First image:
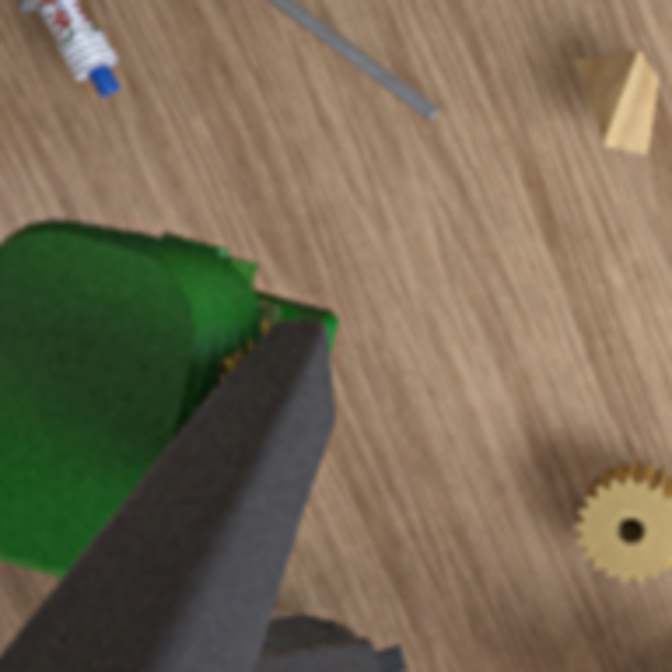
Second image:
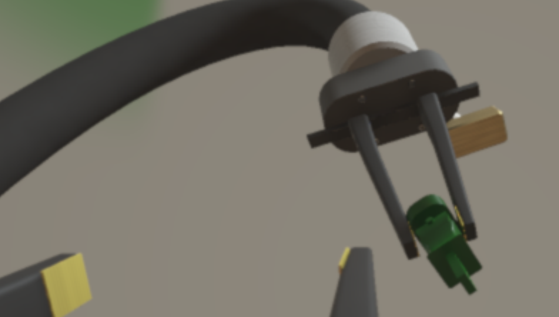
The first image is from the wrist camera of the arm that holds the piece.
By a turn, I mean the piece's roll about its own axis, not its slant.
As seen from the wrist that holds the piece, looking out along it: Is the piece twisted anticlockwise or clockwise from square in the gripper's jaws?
Clockwise
